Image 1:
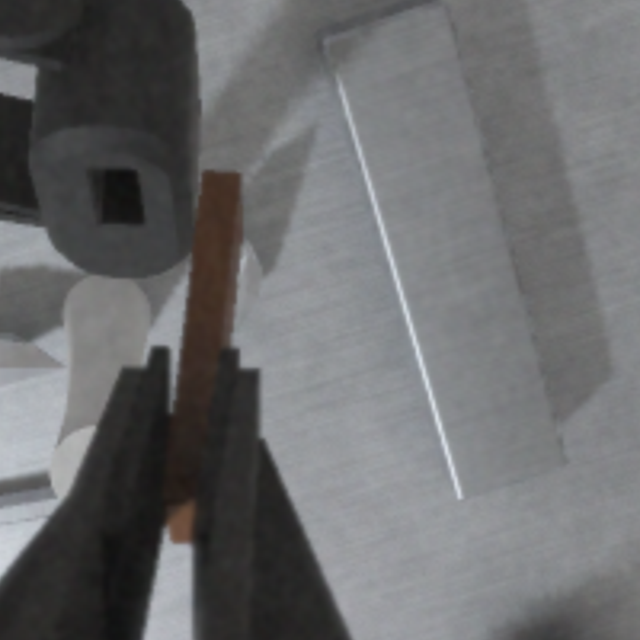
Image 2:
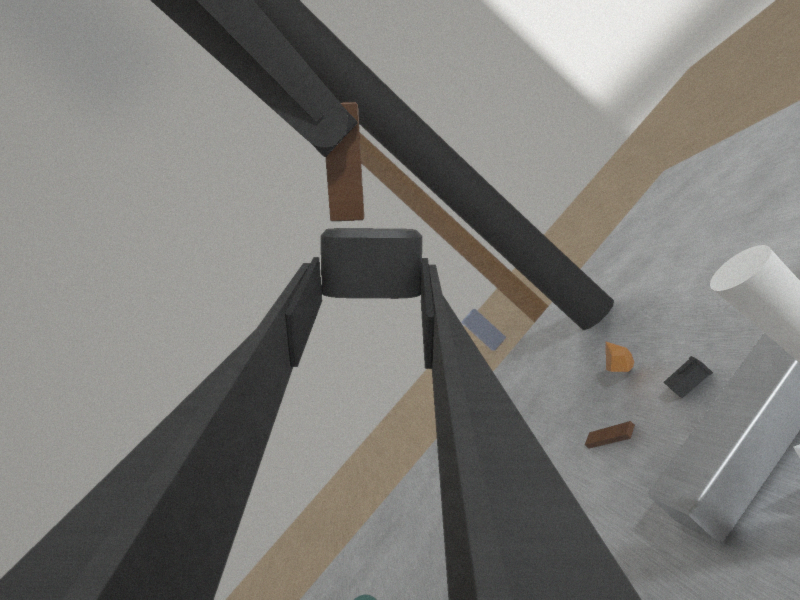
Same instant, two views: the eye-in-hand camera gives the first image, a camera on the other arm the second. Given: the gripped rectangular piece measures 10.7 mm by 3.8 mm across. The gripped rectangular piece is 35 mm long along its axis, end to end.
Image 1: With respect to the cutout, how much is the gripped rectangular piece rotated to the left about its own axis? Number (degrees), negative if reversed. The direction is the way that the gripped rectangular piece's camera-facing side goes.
0.9
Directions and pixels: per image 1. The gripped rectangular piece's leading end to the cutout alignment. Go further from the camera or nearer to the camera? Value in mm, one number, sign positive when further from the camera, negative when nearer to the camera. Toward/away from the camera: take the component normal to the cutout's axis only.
5
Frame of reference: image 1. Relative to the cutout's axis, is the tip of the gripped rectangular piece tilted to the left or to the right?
Right
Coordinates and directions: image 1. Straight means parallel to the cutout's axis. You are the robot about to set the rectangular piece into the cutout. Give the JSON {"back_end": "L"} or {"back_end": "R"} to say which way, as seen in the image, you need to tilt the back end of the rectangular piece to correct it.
{"back_end": "R"}
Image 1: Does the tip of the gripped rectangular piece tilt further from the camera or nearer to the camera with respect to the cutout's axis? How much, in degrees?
2.4° further
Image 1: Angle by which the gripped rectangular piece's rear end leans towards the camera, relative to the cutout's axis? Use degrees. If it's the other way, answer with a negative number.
2.4
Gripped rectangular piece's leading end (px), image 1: (224, 198)
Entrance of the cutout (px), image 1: (118, 200)
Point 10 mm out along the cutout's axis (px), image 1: (113, 287)
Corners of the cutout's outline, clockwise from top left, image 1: (89, 170), (137, 171), (145, 228), (101, 227)
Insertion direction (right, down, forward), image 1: [0.02, -0.93, 0.36]
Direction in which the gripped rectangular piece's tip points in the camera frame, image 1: [0.08, -0.91, 0.40]
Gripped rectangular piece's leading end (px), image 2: (347, 220)
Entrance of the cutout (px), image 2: (357, 229)
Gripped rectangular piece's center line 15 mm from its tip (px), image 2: (344, 172)
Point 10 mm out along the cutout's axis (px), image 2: (357, 195)
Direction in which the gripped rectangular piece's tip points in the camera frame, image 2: [0.04, 0.96, 0.27]
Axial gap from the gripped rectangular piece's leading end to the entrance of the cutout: 2 mm
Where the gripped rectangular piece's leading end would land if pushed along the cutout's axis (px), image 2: (347, 226)
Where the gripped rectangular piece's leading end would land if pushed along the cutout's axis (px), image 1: (224, 180)
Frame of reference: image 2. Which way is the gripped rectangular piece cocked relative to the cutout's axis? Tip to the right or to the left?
Right
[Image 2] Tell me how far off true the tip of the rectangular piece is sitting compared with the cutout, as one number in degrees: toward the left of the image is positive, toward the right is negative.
-3.1°
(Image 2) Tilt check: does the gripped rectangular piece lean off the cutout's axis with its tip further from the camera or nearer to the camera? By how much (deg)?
3.6° further
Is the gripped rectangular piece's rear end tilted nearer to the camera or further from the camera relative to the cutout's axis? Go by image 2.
Nearer
